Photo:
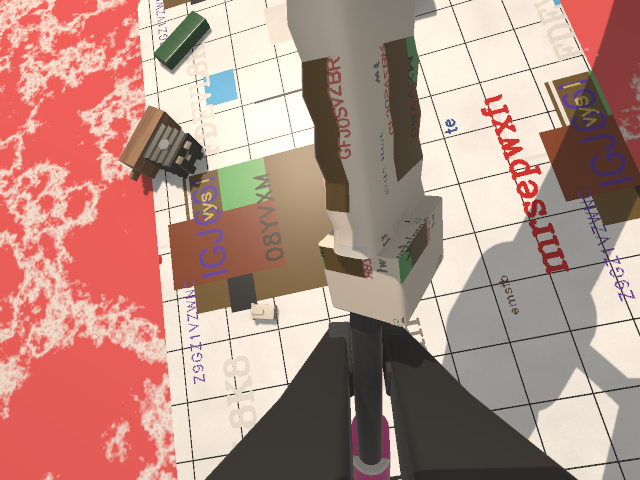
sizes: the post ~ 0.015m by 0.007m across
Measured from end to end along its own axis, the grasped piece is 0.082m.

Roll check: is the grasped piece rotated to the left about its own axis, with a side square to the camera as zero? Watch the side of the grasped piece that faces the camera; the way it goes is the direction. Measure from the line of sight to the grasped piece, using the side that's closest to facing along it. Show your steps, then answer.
Across its leading end, its midline runs from (358, 274) to (427, 288)
Square to the camera, that would run from (353, 284) to (428, 277)
So it's rolled about 27° to the left
So: Yes

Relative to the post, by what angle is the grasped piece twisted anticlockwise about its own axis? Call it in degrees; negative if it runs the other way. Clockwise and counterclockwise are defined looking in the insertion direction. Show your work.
Across its leading end, its midline runs from (358, 274) to (427, 288)
Matched to the post, that would run from (353, 283) to (428, 278)
So it's rolled about 26° clockwise
So: -26

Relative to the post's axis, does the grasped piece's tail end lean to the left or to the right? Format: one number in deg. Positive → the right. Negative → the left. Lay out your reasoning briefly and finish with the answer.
Leading end at (390, 281)
30 mm back along its center line: (374, 140)
If it were straight, that would be at (392, 137)
The difference has a component of 18.1 px to the left
At about 6.01 px/mm, that's 18.1 / 6.01 = 3.0 mm
Its tail end leans asin(3.0 / 30) = 6° that way, so its leading end points to the right
So: -6

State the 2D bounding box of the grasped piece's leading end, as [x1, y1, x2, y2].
[330, 246, 444, 329]

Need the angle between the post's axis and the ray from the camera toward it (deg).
49

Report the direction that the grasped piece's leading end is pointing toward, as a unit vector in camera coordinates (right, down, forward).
[0.19, 0.85, 0.48]

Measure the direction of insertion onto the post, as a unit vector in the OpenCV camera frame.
[0.09, 0.87, 0.49]

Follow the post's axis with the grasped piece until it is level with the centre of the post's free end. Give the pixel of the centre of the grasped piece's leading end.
(390, 310)

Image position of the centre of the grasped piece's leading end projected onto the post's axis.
(365, 281)
